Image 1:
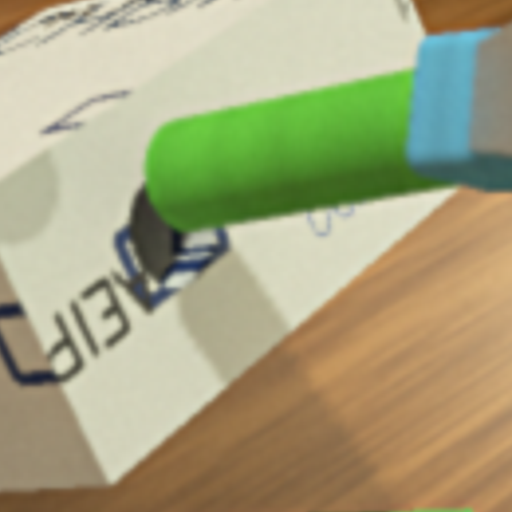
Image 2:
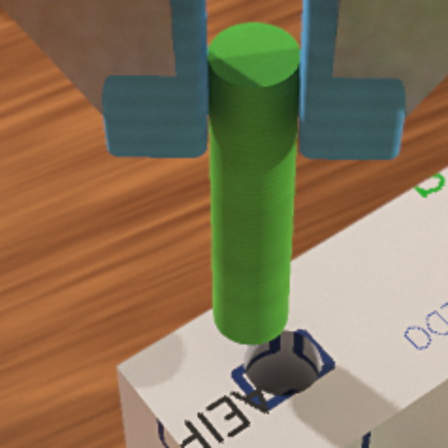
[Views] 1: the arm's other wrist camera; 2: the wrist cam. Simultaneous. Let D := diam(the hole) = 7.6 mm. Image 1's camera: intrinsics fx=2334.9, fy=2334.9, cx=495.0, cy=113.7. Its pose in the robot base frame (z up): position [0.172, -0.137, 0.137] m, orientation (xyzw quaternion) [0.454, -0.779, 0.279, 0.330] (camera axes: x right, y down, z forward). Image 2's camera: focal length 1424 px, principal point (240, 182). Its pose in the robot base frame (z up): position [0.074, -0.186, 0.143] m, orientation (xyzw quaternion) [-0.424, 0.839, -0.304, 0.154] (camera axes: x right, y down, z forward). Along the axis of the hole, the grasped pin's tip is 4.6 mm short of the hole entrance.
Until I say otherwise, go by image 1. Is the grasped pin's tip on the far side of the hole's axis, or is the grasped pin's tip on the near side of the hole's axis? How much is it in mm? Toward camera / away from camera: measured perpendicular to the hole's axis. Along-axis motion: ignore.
Near side, 2.3 mm
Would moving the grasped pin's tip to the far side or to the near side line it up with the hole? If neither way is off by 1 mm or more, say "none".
Far side
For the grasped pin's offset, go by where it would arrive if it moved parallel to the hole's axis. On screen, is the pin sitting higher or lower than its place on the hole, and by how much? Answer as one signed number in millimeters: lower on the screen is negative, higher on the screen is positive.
+3.3 mm
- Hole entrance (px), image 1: (172, 230)
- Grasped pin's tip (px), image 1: (187, 175)
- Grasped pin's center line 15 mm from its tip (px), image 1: (361, 141)
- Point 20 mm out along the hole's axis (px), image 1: (400, 195)
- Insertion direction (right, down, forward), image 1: [-0.77, 0.13, 0.63]
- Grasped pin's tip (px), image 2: (250, 313)
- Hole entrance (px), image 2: (282, 362)
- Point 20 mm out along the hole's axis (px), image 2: (287, 237)
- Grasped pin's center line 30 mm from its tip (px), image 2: (253, 96)
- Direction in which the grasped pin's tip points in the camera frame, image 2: [0.00, 0.65, 0.76]
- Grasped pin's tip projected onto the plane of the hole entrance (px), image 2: (250, 340)
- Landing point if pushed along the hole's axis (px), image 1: (138, 183)
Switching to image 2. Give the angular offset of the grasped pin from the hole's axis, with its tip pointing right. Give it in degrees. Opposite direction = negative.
0
